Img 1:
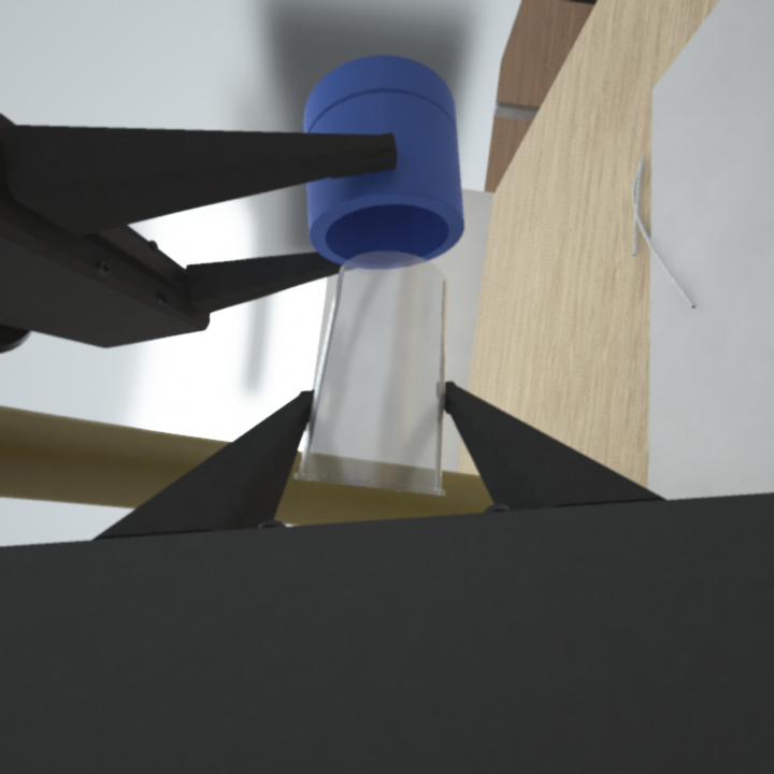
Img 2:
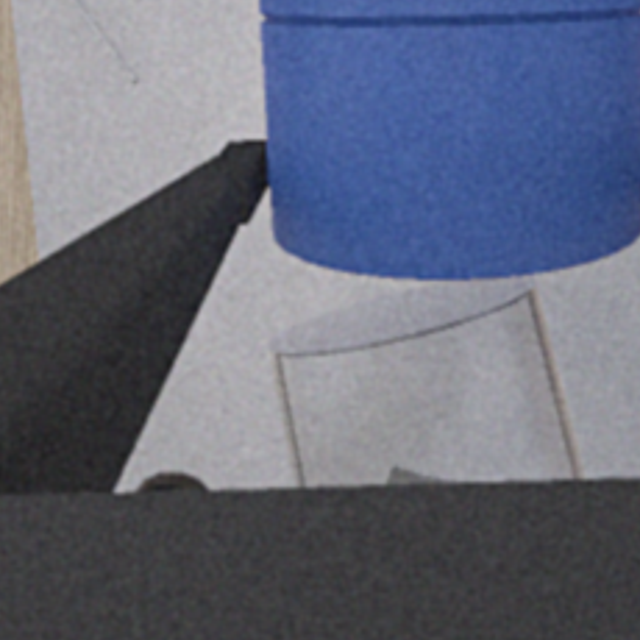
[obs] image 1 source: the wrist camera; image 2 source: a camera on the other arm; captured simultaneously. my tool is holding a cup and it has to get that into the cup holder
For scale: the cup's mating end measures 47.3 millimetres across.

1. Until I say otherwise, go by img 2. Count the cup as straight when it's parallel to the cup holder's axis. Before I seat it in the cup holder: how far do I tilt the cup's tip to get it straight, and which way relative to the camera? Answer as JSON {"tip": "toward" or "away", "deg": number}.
{"tip": "toward", "deg": 10.6}
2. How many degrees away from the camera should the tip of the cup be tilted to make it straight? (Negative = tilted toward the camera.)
-10.6°
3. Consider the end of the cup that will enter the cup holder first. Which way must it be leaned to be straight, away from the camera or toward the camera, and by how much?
Toward the camera, 10.6°
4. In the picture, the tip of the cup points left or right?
left
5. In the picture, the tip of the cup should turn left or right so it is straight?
right
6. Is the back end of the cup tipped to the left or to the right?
right
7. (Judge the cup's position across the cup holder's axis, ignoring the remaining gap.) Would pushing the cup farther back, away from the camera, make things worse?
Yes
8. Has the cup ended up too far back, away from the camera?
Yes
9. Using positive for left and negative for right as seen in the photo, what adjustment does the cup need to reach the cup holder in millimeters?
-10 mm
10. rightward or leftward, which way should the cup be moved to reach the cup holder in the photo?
rightward
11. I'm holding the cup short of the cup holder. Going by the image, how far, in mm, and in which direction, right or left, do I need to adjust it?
10 mm, right
